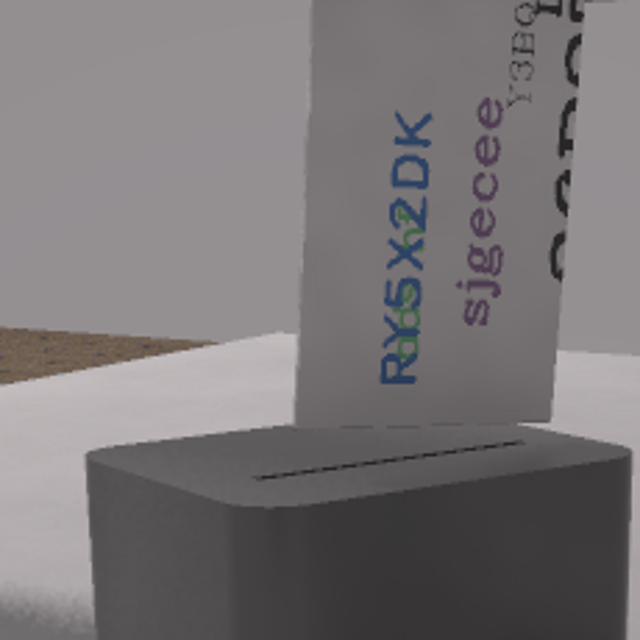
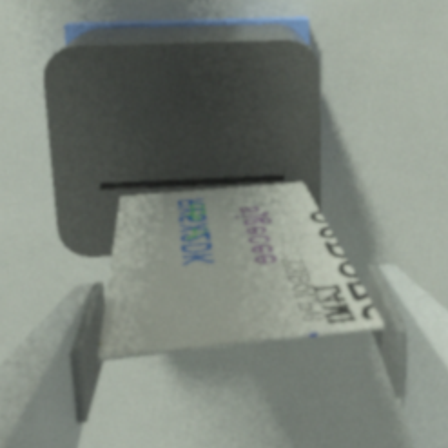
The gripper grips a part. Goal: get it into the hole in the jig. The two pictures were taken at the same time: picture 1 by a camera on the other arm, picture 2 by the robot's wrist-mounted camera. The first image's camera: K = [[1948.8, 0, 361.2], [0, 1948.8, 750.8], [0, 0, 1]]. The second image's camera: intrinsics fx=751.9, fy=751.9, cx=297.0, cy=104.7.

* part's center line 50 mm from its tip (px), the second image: x=228, y=261
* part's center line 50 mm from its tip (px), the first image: x=446, y=119
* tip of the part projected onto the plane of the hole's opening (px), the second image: x=213, y=184
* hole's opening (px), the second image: x=193, y=182
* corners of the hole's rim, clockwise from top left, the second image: x=99, y=182, x=284, y=174, x=284, y=182, x=100, y=190
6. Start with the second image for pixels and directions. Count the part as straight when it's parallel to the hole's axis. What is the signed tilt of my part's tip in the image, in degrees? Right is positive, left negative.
-5°
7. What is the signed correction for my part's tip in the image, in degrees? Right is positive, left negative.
5°
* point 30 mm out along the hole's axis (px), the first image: x=393, y=279
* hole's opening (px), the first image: x=395, y=459
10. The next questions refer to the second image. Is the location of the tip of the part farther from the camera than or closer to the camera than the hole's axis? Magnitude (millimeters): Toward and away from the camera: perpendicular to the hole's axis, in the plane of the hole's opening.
0 mm
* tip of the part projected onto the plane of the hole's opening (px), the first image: x=427, y=456
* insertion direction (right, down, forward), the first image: [0.02, 0.95, 0.32]
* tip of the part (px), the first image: x=427, y=425
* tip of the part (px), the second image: x=213, y=190
